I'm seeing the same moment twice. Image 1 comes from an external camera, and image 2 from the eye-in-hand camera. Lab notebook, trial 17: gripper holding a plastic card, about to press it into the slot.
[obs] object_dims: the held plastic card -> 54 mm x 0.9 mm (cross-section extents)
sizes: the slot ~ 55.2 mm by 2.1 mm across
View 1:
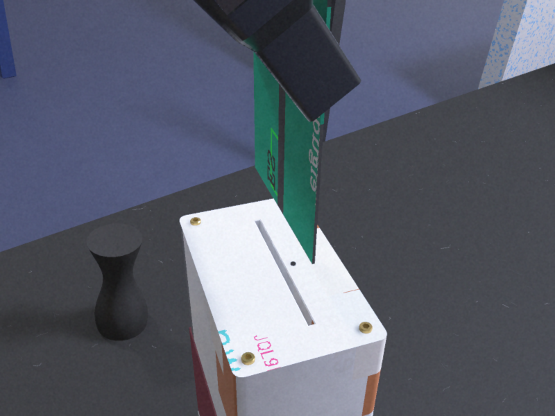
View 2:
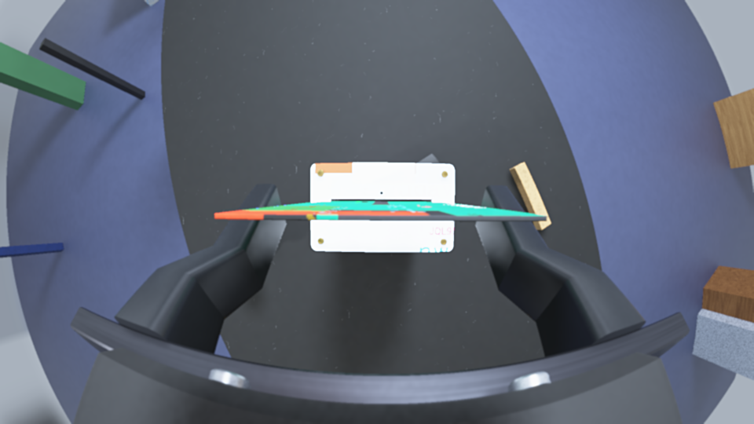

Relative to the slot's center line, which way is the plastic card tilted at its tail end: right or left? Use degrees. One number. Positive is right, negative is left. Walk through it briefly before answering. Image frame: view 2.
Tip at (381, 202)
50 mm back along its center line: (381, 207)
If it were straight, that would be at (381, 207)
The difference has a component of 0.4 px left
At about 3.68 px/mm, that's 0.4 / 3.68 = 0.1 mm
Its tail end leans asin(0.1 / 50) = 0° that way
So: 0

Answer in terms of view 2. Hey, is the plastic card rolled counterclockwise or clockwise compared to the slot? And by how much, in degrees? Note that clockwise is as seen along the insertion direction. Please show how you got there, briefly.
Across its tip, its midline runs from (325, 202) to (437, 203)
Matched to the slot, that would run from (325, 202) to (437, 203)
So it's rolled about 0°
So: 0°

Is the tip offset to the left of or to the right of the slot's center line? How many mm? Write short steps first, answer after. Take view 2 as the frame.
Tip at (381, 202), slot at (381, 200)
Gap along the axis ≈ 23.8 mm
Pushed straight in, it lands at (381, 201)
Its miss has a component of 0.0 px left
Scale that way ≈ 1.86 px/mm
Offset = 0.0 / 1.86 = 0.0 mm
So: 0.0 mm
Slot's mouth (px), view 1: (281, 266)
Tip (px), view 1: (281, 210)
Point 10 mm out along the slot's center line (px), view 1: (282, 244)
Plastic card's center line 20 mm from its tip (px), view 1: (282, 156)
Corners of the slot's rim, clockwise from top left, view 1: (254, 220), (260, 219), (314, 322), (307, 324)
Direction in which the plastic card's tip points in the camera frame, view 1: [-0.01, 0.81, 0.59]
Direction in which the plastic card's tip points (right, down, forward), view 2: [0.02, -0.06, 1.00]
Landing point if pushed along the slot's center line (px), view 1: (280, 266)
